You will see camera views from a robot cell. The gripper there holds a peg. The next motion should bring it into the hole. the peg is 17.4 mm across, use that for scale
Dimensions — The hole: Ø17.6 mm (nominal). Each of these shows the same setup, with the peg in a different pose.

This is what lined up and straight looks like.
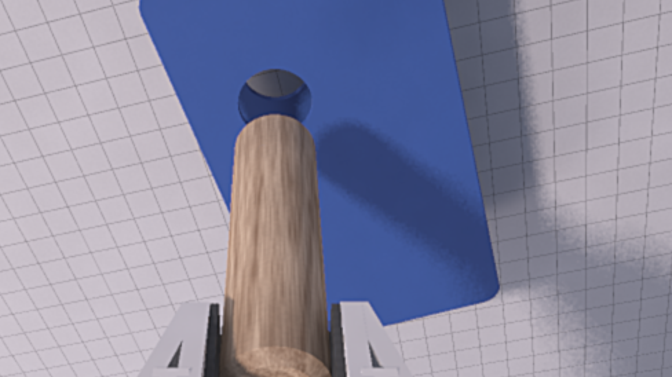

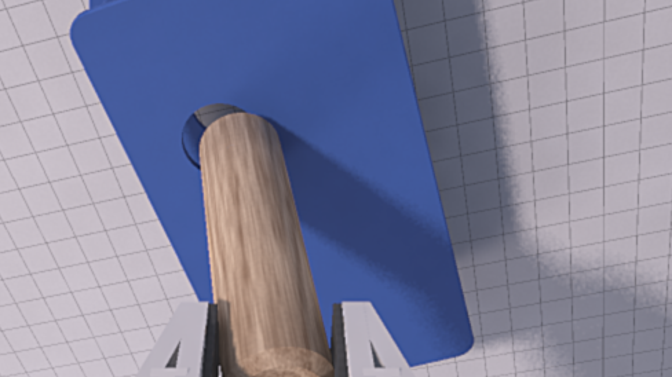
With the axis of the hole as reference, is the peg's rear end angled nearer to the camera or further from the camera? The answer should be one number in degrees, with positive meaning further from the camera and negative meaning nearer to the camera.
2.4

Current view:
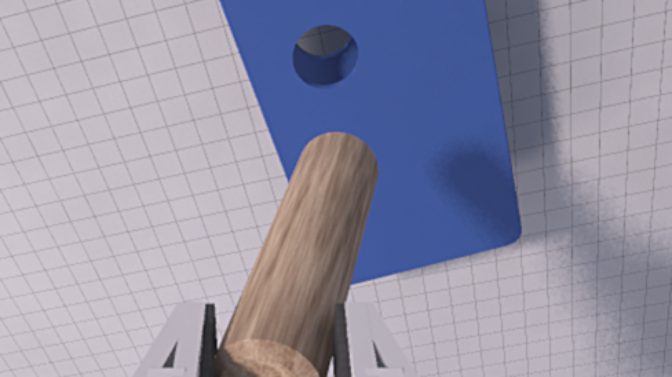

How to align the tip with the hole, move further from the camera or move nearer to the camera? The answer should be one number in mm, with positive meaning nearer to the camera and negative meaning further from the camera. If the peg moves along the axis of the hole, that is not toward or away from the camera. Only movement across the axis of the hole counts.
2.1

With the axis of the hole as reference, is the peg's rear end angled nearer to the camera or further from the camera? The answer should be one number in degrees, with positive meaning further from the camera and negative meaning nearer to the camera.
-5.3

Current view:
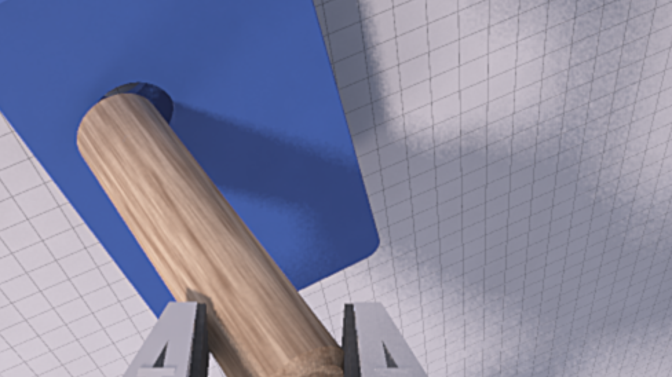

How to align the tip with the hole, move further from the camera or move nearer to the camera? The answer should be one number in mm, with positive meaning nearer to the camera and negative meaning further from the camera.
-1.1

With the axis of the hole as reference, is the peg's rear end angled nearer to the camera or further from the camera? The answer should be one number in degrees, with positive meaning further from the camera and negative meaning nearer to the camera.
2.2

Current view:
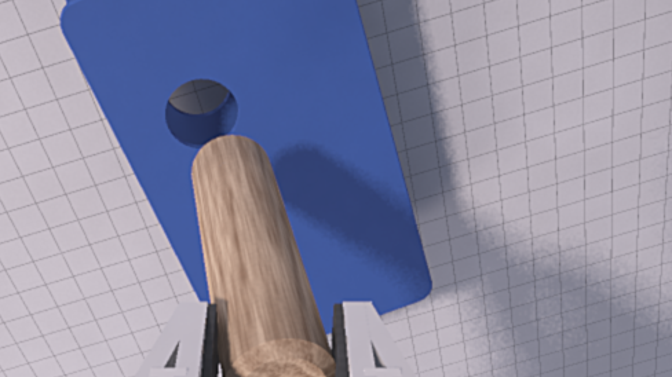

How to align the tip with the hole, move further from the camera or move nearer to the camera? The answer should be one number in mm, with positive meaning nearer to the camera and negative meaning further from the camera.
4.0

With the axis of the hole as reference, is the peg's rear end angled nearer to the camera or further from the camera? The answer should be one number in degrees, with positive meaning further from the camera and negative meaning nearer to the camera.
0.2

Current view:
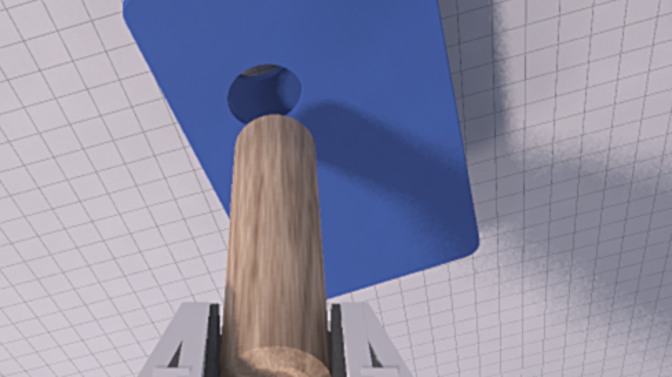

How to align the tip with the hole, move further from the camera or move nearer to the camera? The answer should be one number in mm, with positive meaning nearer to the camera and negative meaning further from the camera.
0.0

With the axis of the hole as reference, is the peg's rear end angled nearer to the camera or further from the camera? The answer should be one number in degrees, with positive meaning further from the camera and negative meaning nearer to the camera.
-10.5
